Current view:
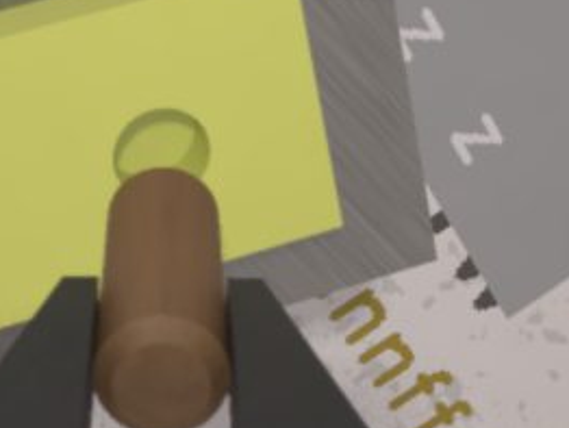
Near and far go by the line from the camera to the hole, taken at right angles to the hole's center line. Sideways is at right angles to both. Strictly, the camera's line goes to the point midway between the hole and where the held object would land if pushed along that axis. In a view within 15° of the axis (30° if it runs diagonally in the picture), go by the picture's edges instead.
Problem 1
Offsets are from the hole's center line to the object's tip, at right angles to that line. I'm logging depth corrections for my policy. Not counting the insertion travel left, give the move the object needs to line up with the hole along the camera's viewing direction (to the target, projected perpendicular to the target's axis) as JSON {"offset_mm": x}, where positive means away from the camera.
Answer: {"offset_mm": 4.6}
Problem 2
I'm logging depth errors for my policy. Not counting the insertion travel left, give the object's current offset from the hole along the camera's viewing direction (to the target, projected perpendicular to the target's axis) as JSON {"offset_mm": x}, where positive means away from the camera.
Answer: {"offset_mm": -4.6}
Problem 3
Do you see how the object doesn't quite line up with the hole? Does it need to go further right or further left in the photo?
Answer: It needs to go further right.
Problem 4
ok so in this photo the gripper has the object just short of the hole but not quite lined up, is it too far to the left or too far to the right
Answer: too far to the left
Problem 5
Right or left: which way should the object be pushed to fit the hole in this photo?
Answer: It should be pushed to the right.
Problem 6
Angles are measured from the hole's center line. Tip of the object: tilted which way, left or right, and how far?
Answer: 11° to the right
